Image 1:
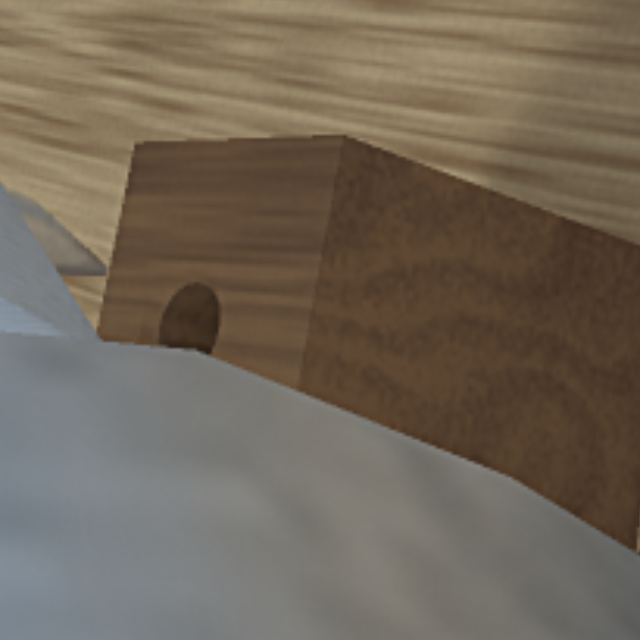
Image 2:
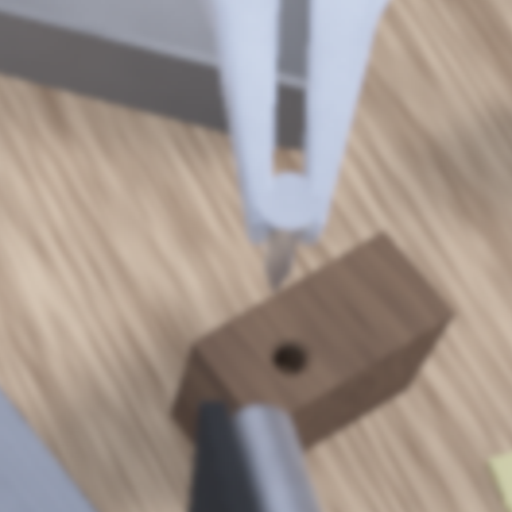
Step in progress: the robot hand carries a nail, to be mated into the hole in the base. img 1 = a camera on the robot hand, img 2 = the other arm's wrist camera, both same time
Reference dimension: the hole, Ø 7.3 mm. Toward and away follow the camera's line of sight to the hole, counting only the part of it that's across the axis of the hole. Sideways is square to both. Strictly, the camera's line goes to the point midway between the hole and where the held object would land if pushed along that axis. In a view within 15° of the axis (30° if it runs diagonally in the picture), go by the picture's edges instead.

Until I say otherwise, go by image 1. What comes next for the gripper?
Tilt the nail's rear end 4 degrees toward the bottom of the picture and 5 degrees away from the viewer, pivoting on its leading end. Move the nail 2.2 mm toward the bottom of the picture and 9.4 mm away from the viewer. Then guide it straight in.
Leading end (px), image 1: (103, 270)
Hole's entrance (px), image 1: (178, 325)
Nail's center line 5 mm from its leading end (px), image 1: (51, 249)
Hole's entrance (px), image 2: (290, 357)
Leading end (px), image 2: (273, 290)
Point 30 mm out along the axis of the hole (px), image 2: (322, 286)
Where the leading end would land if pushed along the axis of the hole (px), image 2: (259, 325)
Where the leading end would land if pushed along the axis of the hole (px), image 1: (265, 320)
